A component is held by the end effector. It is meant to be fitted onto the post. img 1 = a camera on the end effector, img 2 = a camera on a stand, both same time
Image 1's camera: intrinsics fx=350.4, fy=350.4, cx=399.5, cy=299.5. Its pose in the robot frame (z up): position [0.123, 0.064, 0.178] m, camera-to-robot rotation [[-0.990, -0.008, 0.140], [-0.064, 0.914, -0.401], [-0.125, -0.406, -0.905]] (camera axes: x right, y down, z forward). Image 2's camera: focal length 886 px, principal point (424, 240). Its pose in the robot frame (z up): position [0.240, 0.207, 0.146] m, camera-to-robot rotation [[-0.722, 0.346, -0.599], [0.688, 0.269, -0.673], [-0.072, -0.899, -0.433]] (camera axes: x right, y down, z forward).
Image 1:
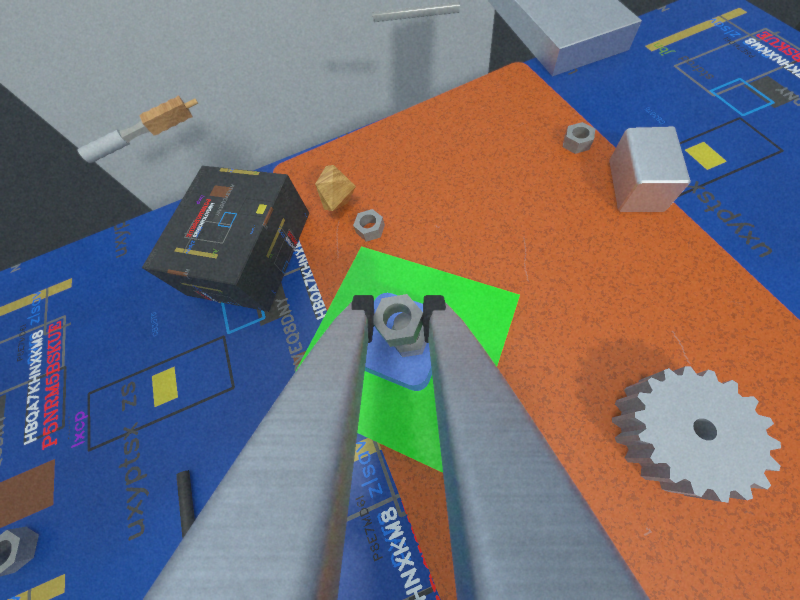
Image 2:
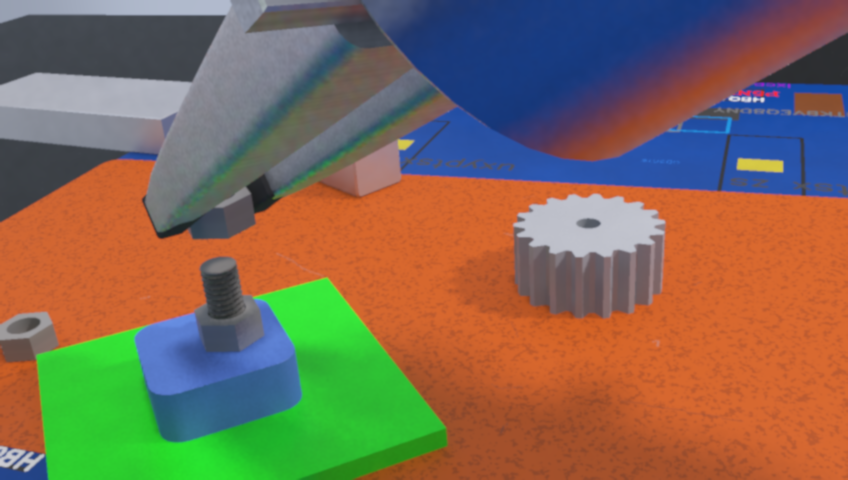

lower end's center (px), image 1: (400, 324)
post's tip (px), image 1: (404, 323)
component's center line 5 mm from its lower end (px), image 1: (398, 320)
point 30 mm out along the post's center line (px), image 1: (394, 291)
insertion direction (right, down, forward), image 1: [0.12, 0.41, 0.91]
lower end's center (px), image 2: (220, 225)
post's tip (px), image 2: (217, 264)
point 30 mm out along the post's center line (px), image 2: (197, 157)
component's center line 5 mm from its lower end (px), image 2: (217, 207)
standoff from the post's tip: 0.013 m
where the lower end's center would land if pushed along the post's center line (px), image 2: (229, 270)
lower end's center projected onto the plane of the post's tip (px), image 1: (403, 335)

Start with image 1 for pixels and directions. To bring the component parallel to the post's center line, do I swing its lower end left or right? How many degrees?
0 degrees

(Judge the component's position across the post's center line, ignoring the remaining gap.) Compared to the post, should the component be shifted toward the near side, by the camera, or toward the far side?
Toward the far side, 5 mm.

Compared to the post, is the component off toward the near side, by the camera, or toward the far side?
Toward the near side, 5 mm.

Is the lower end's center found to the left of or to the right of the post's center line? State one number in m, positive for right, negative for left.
-0.002

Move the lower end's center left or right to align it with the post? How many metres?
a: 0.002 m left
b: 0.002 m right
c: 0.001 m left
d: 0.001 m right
b
